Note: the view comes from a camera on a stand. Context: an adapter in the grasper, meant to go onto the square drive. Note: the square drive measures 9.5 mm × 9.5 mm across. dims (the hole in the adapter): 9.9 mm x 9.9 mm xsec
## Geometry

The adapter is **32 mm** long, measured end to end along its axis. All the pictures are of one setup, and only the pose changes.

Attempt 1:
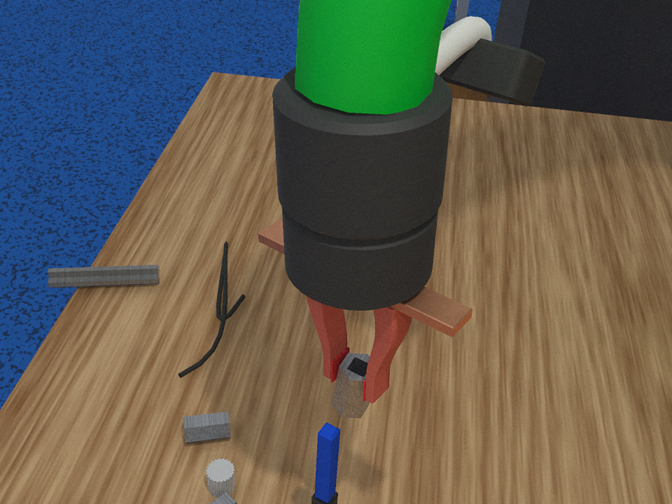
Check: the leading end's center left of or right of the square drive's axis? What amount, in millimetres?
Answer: 10.3 mm right
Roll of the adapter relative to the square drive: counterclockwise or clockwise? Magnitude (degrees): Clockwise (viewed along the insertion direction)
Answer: 4 deg counterclockwise
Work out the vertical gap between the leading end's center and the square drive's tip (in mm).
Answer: 12.5

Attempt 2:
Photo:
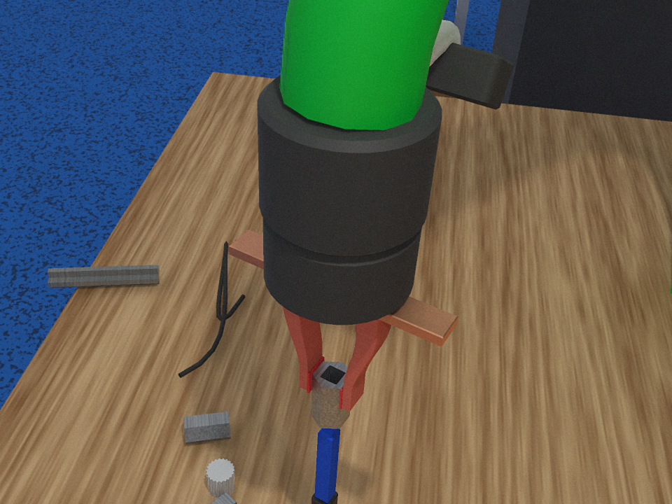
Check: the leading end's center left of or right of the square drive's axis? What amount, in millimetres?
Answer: 0.0 mm
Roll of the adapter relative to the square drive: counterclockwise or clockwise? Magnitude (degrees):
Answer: 0 deg
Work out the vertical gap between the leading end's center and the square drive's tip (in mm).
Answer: 12.3

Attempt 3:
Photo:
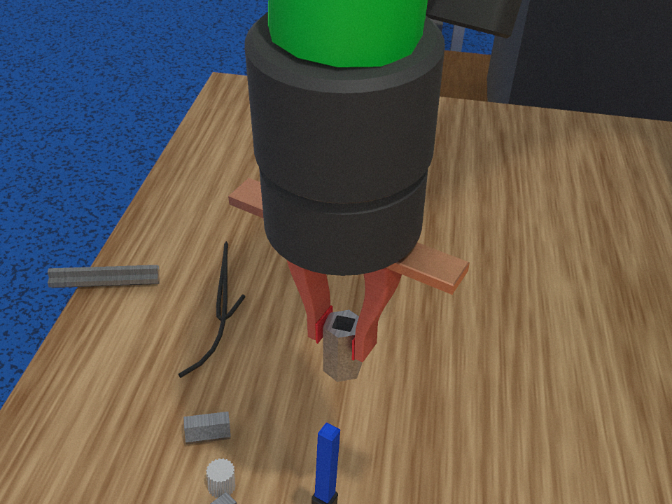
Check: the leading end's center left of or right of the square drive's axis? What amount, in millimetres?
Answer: 4.8 mm right
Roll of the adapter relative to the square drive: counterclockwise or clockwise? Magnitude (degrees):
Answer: 15 deg counterclockwise
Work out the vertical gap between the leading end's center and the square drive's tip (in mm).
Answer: 41.3

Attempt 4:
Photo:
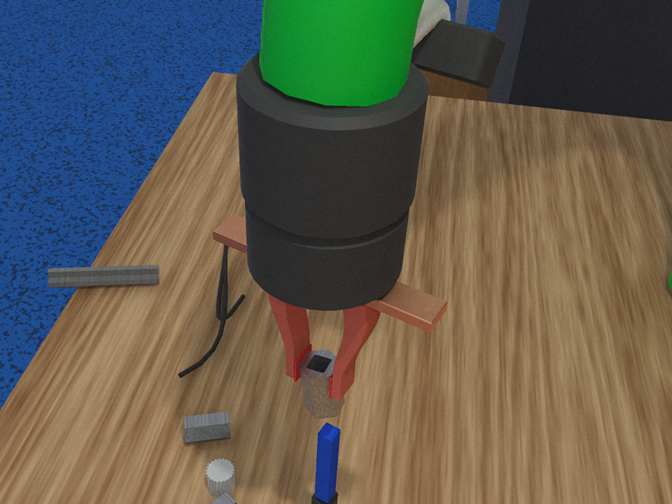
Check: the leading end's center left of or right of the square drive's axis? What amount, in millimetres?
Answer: 3.0 mm left
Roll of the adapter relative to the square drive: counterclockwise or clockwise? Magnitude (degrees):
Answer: 5 deg counterclockwise
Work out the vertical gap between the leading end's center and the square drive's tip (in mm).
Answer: 24.2

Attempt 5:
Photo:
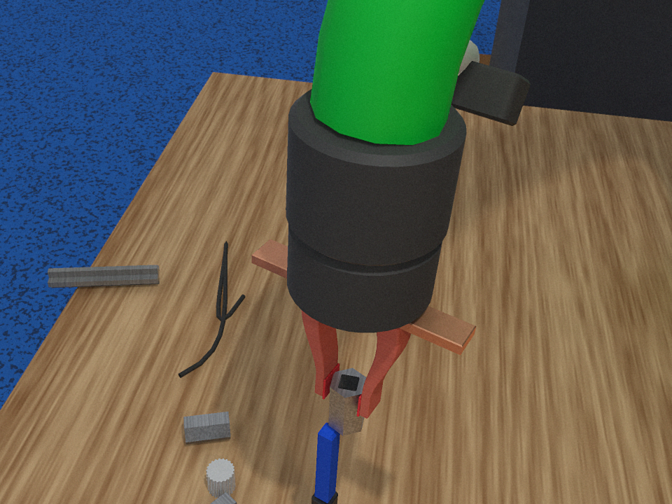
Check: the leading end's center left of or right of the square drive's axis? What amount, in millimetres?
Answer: 9.2 mm right
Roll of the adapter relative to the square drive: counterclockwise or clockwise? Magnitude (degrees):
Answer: 19 deg counterclockwise
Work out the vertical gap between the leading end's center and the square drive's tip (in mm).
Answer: 3.0

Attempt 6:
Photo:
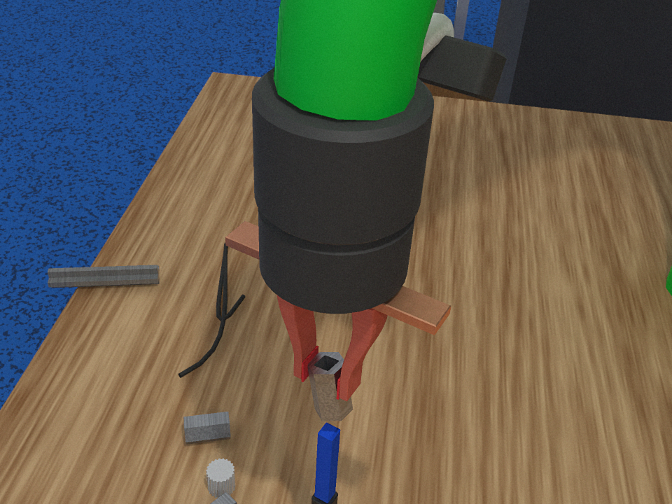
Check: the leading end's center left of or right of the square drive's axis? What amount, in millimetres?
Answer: 1.8 mm right
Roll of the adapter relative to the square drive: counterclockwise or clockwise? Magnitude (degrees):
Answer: 7 deg clockwise
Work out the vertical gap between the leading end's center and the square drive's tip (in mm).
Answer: 13.2

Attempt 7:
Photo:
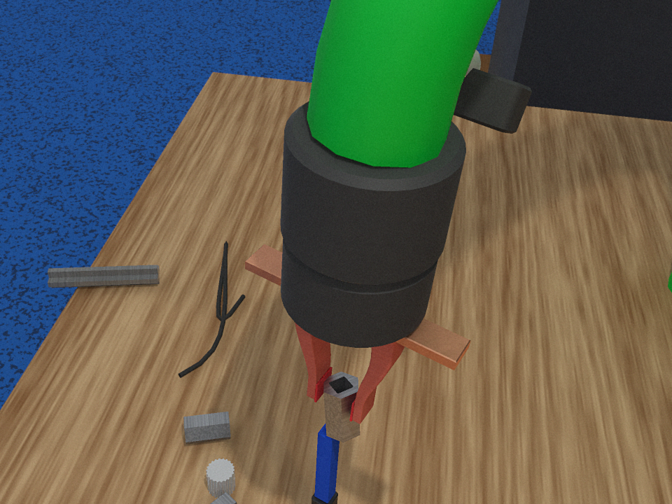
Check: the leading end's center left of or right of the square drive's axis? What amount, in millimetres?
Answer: 7.6 mm right
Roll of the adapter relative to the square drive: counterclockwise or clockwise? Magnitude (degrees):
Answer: 30 deg clockwise
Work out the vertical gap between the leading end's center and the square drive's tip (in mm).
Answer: 1.5

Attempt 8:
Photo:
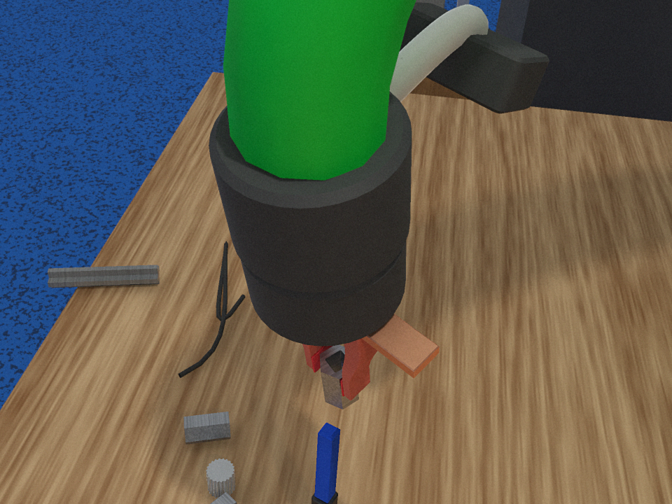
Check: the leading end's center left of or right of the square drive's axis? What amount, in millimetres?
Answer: 5.2 mm right
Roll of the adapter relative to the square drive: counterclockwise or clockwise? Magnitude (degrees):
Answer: 26 deg clockwise
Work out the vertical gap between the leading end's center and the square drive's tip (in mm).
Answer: 21.8
